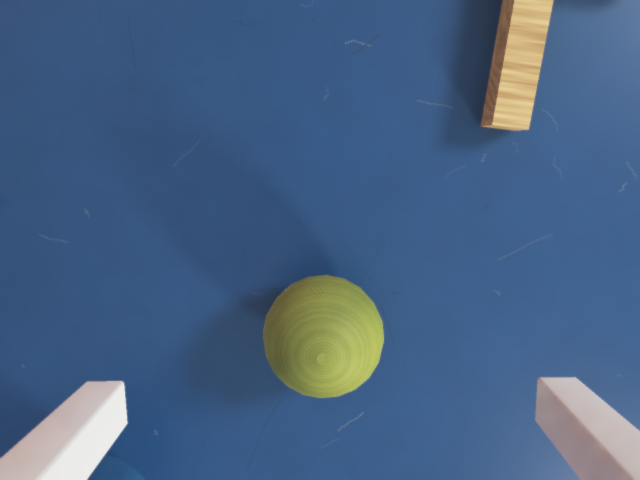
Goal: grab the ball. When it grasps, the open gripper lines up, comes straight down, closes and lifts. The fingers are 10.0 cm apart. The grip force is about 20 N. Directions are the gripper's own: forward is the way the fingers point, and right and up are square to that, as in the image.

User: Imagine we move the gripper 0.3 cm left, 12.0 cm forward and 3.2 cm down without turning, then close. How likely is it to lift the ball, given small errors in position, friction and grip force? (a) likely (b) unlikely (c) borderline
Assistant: c

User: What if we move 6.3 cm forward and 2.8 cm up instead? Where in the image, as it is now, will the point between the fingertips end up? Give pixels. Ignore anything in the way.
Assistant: (327, 241)

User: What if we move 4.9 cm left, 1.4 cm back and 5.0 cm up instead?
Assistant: (84, 207)

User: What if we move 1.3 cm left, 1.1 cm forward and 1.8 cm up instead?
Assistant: (277, 317)

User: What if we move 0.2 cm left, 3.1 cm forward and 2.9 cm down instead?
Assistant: (325, 440)

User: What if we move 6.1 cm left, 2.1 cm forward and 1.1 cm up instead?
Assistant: (113, 332)

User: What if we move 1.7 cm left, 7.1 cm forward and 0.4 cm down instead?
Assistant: (282, 322)

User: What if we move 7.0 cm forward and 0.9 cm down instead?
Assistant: (329, 337)
